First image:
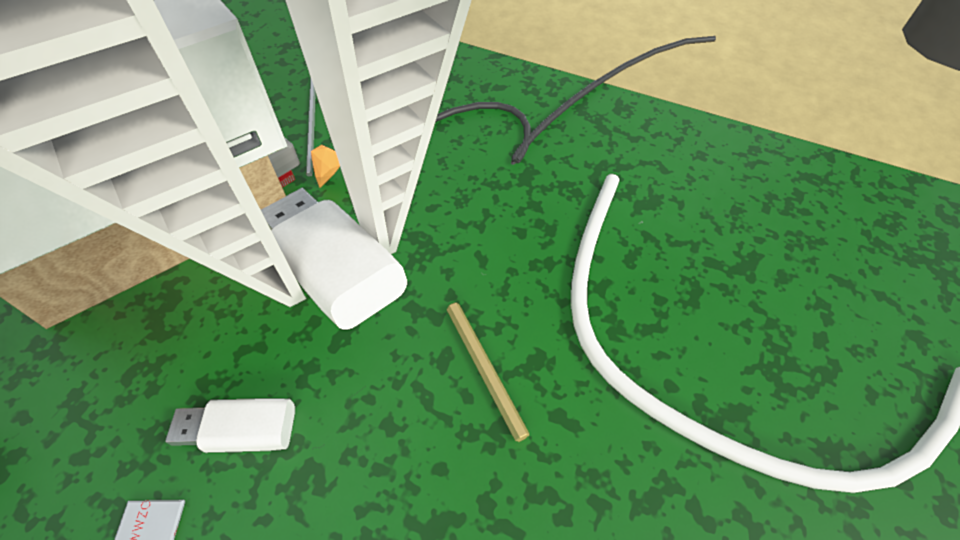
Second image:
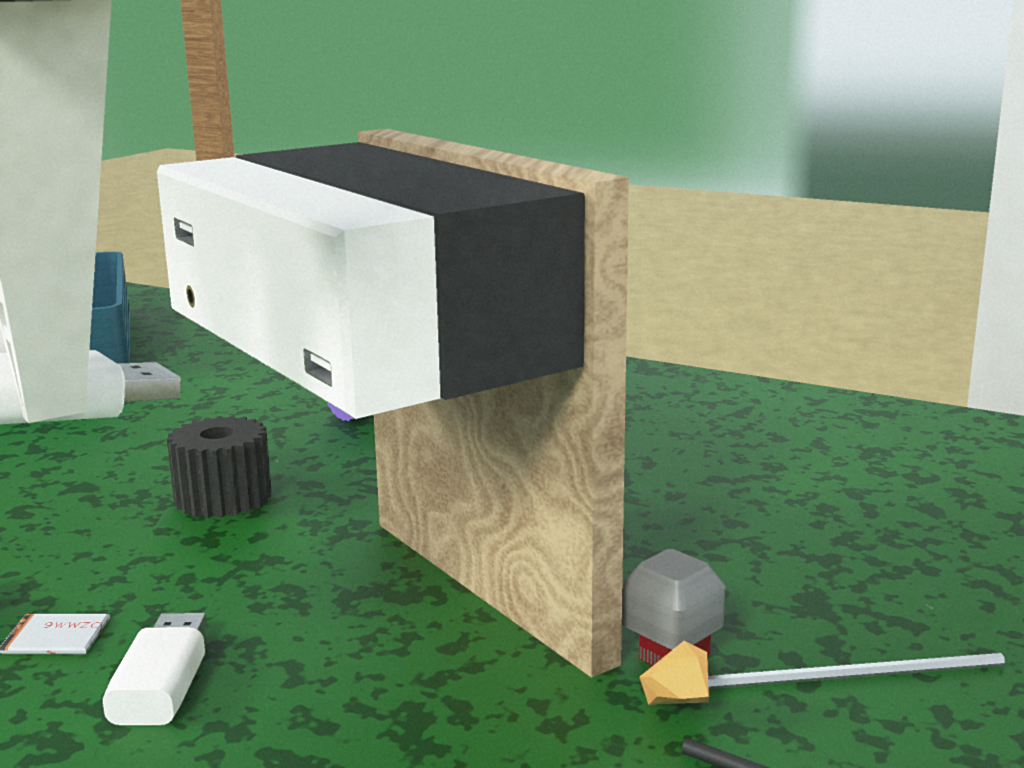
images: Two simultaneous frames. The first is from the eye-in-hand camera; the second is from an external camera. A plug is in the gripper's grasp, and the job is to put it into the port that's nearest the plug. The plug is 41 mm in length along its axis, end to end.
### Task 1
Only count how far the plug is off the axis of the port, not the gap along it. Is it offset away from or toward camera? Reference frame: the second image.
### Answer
Toward

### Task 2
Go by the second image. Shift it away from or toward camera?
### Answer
Away

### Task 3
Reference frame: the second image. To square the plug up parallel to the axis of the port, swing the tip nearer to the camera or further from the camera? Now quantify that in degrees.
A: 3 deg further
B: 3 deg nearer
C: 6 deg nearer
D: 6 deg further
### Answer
C

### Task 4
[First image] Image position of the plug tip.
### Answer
(283, 206)

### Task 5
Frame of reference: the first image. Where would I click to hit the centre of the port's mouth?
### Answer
(236, 147)

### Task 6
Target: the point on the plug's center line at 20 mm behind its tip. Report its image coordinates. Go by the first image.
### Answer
(321, 245)

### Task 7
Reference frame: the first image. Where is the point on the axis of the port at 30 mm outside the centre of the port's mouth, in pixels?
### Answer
(283, 211)

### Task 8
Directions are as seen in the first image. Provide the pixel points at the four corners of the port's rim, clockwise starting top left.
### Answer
(210, 149), (255, 130), (261, 144), (218, 163)

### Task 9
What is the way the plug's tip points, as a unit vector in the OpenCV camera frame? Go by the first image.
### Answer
[-0.64, -0.51, 0.57]

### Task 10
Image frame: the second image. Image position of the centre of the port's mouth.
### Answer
(317, 367)

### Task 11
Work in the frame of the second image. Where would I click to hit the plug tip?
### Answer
(168, 380)

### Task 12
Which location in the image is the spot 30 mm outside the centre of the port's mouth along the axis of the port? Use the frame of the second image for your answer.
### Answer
(181, 396)

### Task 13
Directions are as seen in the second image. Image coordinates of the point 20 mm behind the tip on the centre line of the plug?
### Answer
(66, 385)

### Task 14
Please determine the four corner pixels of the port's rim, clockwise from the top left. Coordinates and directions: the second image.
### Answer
(303, 348), (330, 363), (332, 386), (305, 371)

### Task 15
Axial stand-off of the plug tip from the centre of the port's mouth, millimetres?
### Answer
32.3 mm

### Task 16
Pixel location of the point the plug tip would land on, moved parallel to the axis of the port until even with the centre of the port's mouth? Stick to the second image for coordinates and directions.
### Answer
(317, 350)

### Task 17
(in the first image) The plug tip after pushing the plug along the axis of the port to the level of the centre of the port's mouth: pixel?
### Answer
(232, 135)
